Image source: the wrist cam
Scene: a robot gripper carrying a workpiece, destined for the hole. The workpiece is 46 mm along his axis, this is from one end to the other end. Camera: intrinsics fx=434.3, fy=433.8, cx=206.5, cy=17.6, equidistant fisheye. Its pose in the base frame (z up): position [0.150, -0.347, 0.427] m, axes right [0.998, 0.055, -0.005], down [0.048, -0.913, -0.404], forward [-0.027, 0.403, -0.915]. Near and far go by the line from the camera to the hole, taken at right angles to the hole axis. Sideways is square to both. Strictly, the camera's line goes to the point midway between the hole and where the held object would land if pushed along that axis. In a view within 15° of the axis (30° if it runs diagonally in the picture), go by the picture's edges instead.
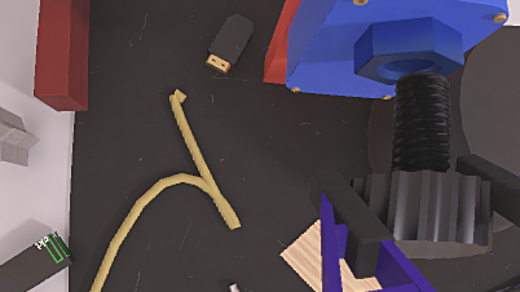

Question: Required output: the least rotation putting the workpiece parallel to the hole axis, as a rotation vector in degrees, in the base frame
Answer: [10, -1, 7]
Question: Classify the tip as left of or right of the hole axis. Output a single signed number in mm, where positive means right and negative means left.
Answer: 4
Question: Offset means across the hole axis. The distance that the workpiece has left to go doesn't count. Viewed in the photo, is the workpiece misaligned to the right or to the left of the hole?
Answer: Right
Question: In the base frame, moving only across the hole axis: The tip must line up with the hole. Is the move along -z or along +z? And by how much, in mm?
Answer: -z, 9 mm
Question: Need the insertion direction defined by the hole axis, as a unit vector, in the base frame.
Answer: [0.07, 1.00, 0.00]
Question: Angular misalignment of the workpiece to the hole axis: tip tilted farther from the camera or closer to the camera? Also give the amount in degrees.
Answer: Farther, 12 deg
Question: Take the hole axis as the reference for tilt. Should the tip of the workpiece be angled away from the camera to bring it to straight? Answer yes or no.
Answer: no
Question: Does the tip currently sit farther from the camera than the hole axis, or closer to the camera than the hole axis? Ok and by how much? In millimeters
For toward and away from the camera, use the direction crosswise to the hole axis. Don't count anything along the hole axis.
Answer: Closer, 8 mm
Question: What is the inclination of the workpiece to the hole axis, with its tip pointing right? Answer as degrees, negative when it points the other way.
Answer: 2
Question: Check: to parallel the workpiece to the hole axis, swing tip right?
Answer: No
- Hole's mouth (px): (408, 70)
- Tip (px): (422, 83)
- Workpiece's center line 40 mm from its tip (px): (415, 228)
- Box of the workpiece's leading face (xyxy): [397, 71, 447, 95]
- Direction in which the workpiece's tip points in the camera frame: [0.24, -0.81, 0.54]
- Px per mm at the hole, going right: 3.2
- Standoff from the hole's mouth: 7 mm
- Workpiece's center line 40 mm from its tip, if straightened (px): (420, 230)
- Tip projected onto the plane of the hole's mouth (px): (421, 61)
